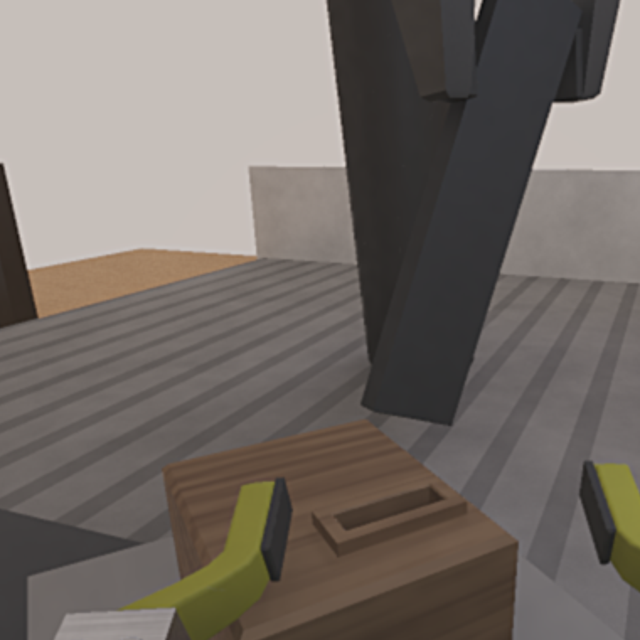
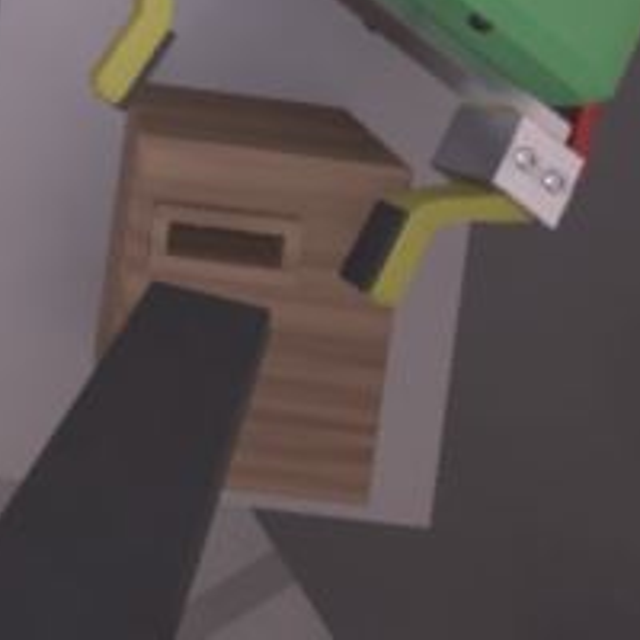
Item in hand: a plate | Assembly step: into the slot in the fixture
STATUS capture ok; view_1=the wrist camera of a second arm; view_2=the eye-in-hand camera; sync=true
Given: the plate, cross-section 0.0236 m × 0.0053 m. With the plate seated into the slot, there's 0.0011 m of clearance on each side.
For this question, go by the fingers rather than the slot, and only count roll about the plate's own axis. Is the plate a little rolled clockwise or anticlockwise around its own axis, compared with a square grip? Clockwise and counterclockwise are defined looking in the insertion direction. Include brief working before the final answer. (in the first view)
Across its tip, its midline runs from (366, 408) to (444, 423)
Square in the fingers, that would run from (367, 409) to (442, 422)
So it's rolled about 3° clockwise
So: Clockwise
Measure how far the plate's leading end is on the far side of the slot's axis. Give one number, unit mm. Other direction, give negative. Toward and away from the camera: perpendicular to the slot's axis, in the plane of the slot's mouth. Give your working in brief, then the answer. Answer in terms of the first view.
The first view: tip at (407, 416), slot at (390, 505)
The second view: tip at (209, 306), slot at (225, 246)
Let g be the gap along the axis, d the offset away from the first view's camera, and s the offset to the right in the first view
s ≈ 4.3 mm
In the first view it looks 20.0 mm out along the axis: 0.85 g + 0.52 d - 0.01 s = 20.0
In the second view it looks -6.6 mm across the axis (right is positive): -0.82 d - 0.57 s = -6.6
Solving: g = 20.5 mm, d = 5.1 mm
So: 5.1
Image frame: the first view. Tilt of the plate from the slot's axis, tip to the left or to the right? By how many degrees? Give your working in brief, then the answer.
Tip at (407, 416)
50 mm back along its center line: (473, 203)
If it were straight, that would be at (405, 187)
The difference has a component of 72.0 px to the right
At about 4.72 px/mm, that's 72.0 / 4.72 = 15.3 mm
Its tail end leans asin(15.3 / 50) = 18° that way, so its tip points to the left
So: Left, 18°
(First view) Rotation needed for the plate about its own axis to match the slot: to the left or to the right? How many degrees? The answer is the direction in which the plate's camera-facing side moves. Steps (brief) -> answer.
Across its tip, its midline runs from (366, 408) to (444, 423)
Matched to the slot, that would run from (363, 407) to (447, 424)
So it's rolled about 6° to the right
So: Left, 6°
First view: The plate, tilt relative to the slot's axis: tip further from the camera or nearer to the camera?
Nearer
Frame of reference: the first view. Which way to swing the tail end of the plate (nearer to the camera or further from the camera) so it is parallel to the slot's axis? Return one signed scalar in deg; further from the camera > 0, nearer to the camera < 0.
-15
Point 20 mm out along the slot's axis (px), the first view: (388, 427)
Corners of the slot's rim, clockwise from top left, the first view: (332, 513), (429, 484), (446, 498), (346, 529)
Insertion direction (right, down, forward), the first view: [0.00, 0.93, 0.36]
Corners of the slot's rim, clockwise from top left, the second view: (170, 222), (285, 237), (280, 271), (165, 256)
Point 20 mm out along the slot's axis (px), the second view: (242, 296)
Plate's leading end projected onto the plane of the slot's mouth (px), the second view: (196, 254)
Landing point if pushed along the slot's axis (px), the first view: (408, 493)
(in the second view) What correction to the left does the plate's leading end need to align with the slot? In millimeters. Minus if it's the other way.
-6.7
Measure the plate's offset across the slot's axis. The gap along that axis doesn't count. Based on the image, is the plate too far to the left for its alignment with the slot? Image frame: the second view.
Yes
